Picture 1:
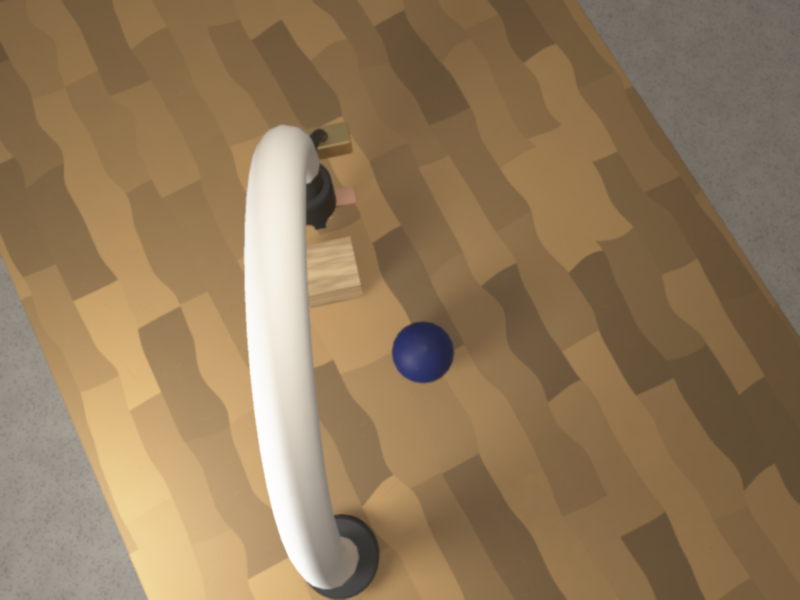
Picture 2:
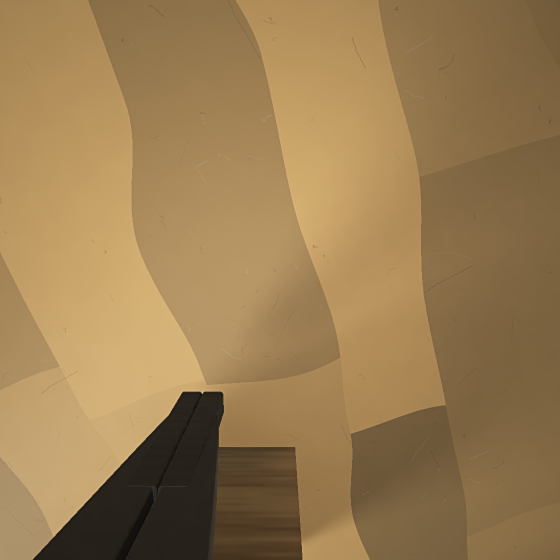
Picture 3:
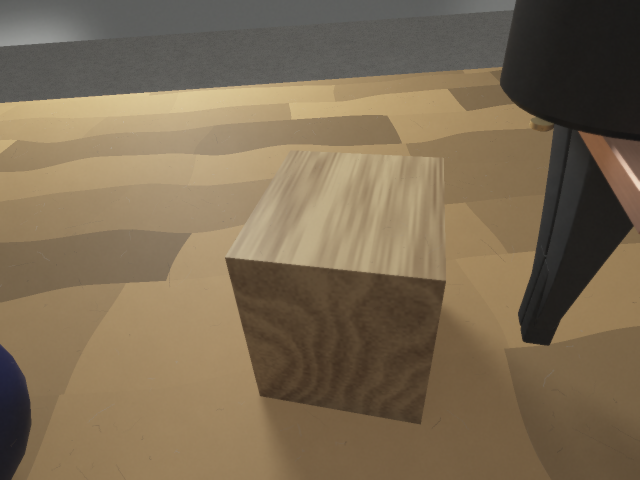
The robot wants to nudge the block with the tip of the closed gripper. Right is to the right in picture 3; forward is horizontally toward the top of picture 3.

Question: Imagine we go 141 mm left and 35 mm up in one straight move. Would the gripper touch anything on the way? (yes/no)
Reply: yes
